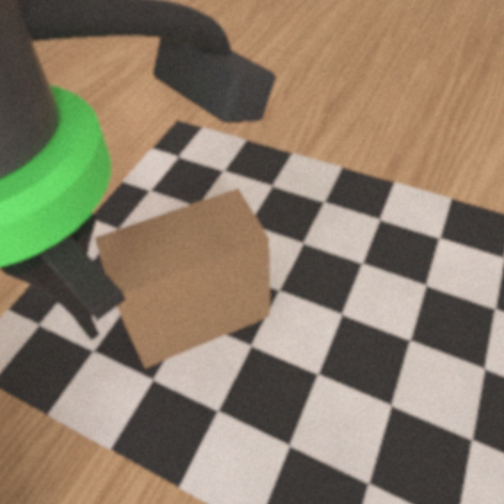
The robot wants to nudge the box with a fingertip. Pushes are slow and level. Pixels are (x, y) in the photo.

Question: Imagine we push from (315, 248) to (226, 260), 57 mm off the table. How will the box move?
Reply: It slides along with almost no turn.
